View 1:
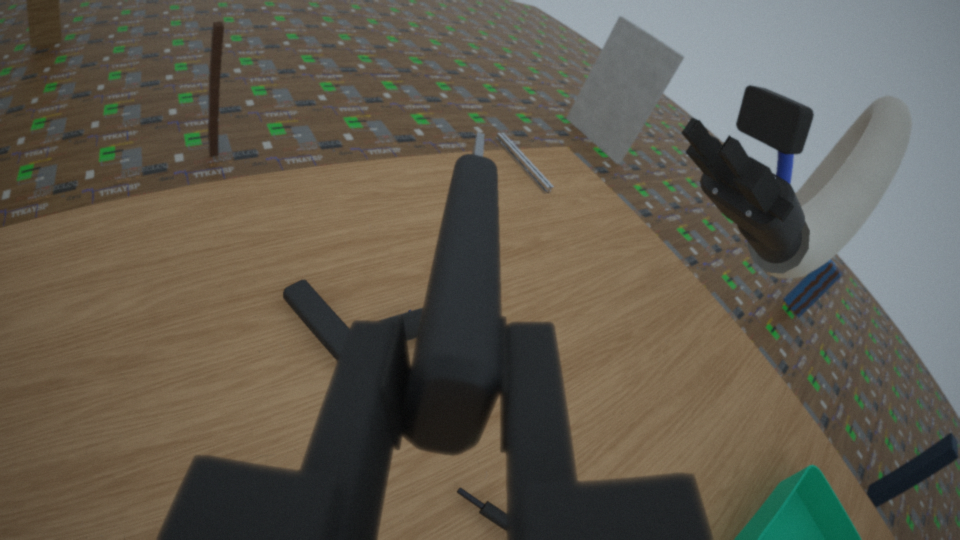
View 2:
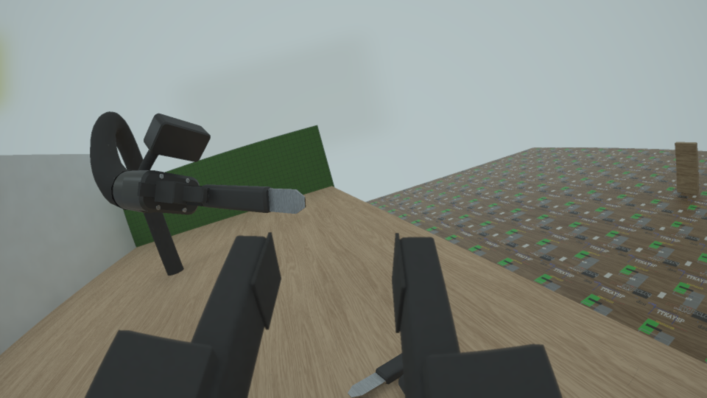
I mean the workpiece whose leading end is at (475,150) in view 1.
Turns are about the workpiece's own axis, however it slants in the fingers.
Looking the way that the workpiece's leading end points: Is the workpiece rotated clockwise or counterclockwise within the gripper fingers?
clockwise

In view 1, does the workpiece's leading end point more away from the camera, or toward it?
away

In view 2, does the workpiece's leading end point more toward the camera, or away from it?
toward
